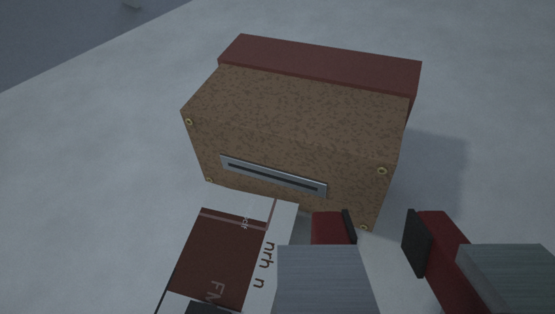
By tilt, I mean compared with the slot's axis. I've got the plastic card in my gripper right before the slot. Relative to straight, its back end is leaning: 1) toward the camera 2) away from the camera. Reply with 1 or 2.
2
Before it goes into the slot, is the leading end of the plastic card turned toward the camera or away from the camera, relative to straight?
toward
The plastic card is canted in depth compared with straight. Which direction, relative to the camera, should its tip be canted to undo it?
Away from the camera
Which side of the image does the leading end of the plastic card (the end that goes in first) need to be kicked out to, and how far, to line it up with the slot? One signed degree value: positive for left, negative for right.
-7.4°
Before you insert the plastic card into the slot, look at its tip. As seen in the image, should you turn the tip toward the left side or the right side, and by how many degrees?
The right side, 7.4 degrees
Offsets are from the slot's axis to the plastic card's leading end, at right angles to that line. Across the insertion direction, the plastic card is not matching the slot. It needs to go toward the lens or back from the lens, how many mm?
Toward the lens, 9.7 mm.
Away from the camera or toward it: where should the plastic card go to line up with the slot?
Toward it
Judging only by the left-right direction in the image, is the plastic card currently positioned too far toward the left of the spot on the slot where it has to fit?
Yes
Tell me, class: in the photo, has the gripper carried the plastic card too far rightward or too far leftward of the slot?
It has carried it too far leftward.
